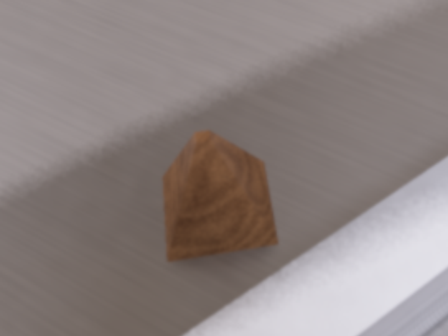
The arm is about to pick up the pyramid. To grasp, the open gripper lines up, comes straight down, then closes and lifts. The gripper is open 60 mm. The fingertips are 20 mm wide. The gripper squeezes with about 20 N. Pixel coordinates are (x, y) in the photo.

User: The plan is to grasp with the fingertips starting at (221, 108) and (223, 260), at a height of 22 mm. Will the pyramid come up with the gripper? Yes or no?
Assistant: Yes
